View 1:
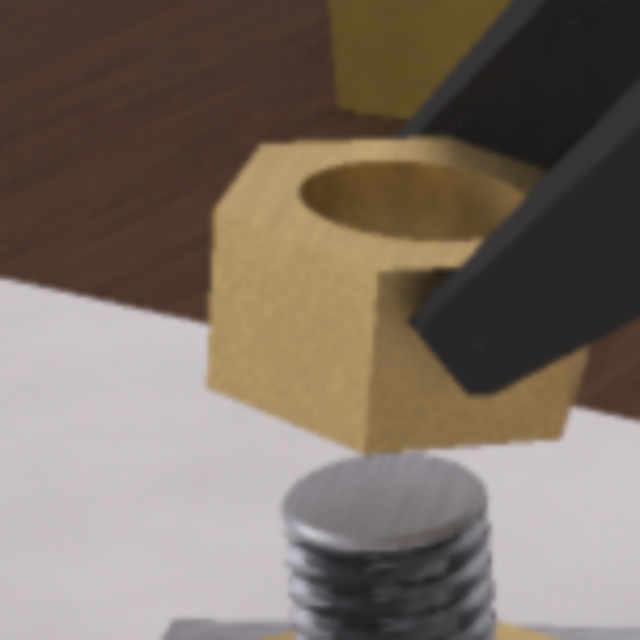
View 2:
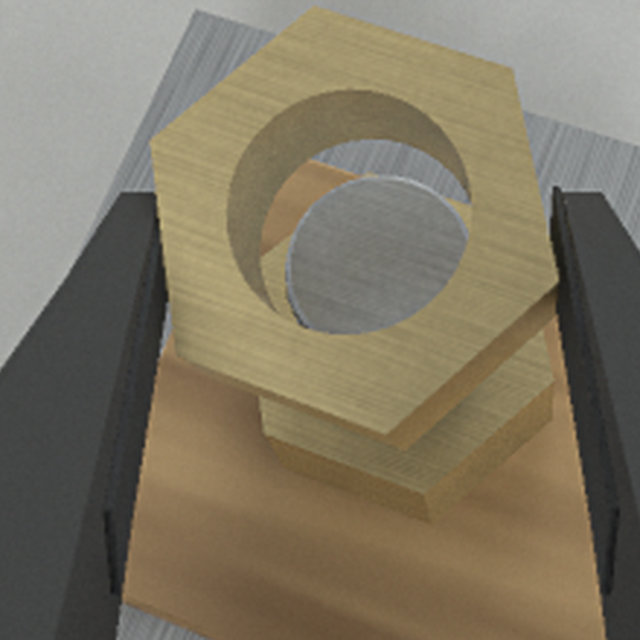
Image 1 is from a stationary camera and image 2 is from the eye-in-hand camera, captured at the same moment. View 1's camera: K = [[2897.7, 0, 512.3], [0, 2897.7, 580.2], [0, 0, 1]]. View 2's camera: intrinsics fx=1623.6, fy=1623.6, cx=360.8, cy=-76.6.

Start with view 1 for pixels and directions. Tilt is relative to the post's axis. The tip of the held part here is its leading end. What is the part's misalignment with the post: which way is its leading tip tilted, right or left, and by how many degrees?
Left, 9 degrees
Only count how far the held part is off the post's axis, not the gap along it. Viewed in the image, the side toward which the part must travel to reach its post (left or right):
Left
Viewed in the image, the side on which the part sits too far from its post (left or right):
Right
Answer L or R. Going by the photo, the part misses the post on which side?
R
